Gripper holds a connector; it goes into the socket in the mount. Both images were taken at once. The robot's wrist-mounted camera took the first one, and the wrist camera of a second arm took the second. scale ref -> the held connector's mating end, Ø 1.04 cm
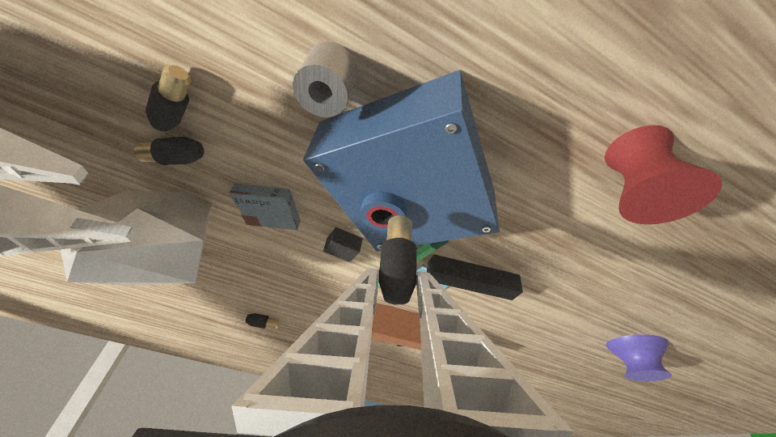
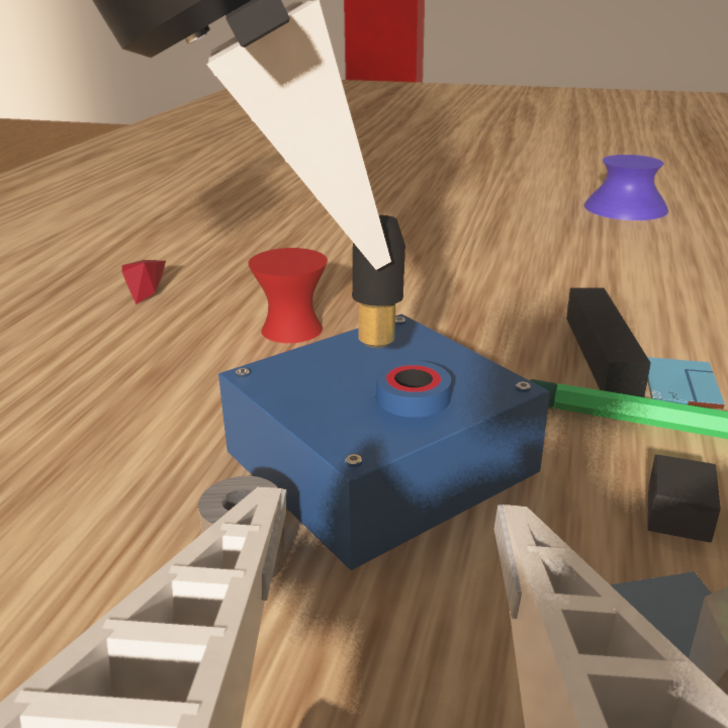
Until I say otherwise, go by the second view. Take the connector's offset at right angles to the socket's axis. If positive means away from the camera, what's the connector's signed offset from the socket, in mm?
+6.5 mm
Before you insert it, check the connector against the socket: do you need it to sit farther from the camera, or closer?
Closer
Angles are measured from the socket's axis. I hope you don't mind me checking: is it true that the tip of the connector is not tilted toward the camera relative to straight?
No
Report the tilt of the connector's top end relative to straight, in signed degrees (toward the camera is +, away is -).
-3.9°
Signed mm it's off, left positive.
10.7 mm
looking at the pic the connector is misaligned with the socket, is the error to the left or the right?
to the left
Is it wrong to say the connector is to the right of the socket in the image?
Yes
